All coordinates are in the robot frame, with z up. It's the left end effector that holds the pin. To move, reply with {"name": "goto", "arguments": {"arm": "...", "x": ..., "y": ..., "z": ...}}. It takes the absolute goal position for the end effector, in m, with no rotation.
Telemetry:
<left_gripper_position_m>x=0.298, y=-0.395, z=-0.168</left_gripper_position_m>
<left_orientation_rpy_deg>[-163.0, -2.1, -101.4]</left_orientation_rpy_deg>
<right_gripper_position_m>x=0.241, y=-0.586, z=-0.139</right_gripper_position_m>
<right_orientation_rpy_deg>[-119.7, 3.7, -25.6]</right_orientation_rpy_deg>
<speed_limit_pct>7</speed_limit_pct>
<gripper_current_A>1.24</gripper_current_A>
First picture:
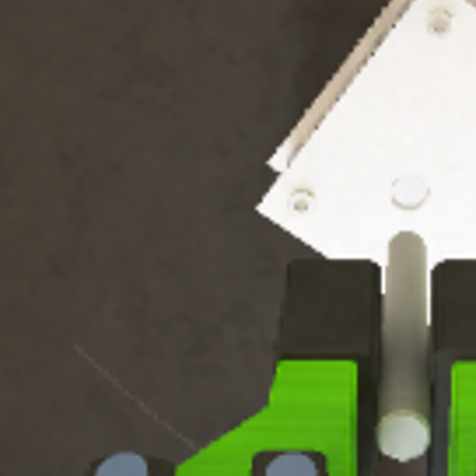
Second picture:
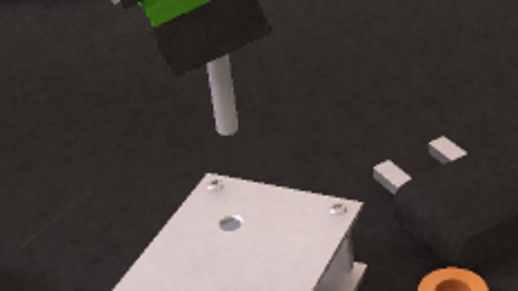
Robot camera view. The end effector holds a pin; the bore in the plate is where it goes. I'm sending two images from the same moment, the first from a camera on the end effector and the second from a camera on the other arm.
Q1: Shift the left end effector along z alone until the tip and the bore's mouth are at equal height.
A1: {"name": "goto", "arguments": {"arm": "left", "x": 0.298, "y": -0.395, "z": -0.198}}
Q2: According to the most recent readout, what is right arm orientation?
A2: [-119.7, 3.7, -25.6]
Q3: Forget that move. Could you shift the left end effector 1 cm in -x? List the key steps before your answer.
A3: Now at x=0.298, y=-0.395, z=-0.168
Move by x=-0.010, y=0.000, z=0.000
x: 0.298 - 0.010 = 0.288
y: -0.395 + 0.000 = -0.395
z: -0.168 + 0.000 = -0.168
Answer: {"name": "goto", "arguments": {"arm": "left", "x": 0.288, "y": -0.395, "z": -0.168}}
